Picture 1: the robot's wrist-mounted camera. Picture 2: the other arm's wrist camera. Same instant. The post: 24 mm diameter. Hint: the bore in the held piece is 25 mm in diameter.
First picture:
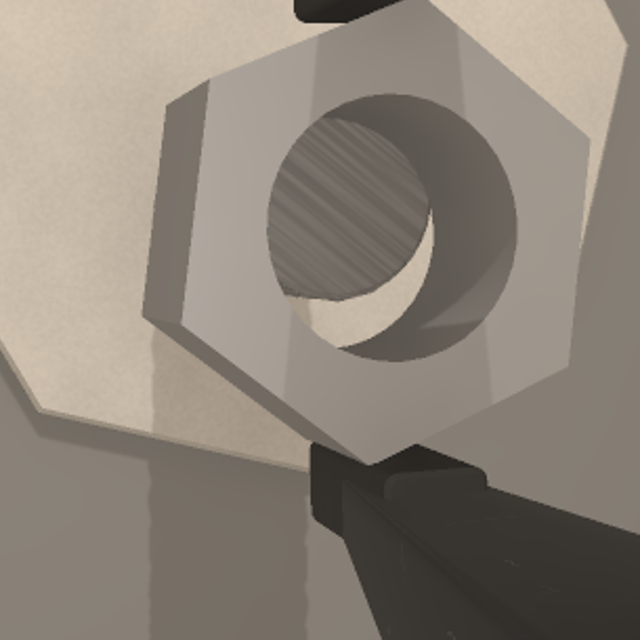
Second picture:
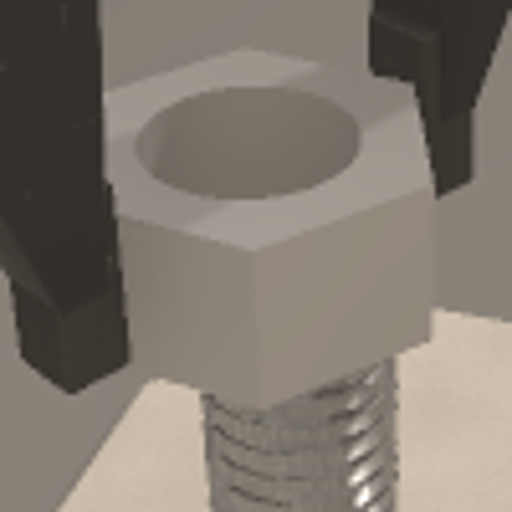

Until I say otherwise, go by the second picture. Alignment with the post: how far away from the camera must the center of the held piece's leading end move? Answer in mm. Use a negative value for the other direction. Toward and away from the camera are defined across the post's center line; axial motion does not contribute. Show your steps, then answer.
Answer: The second picture: leading end at (255, 292), post at (294, 297)
The first picture: leading end at (326, 232), post at (336, 194)
Let g be the gap along the axis, d the offset away from the second picture's camera, and s the offset to the right in the second picture
s ≈ -4.5 mm
In the second picture it looks 0.7 mm out along the axis: 0.82 g + 0.58 d + 0.01 s = 0.7
In the first picture it looks -1.7 mm out along the axis: 0.33 g - 0.66 d + 0.67 s = -1.7
Solving: g = 1.7 mm, d = -1.1 mm
Answer: 1.1

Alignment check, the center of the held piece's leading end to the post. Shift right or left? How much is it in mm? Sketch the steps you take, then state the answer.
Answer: Leading end at (255, 292), post at (294, 297)
Gap along the axis ≈ 1.8 mm
Pushed straight on, it lands at (256, 305)
Its miss has a component of 38.6 px left
Scale that way ≈ 8.61 px/mm
Offset = 38.6 / 8.61 = 4.5 mm
Answer: Right, 4.5 mm
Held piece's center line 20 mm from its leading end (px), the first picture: (393, 227)
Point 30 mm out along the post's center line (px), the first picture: (447, 179)
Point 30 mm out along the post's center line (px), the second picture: (284, 71)
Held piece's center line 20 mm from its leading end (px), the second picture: (248, 143)
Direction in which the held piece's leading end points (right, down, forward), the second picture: [0.06, 0.86, 0.50]
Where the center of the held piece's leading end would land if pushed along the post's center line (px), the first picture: (321, 233)
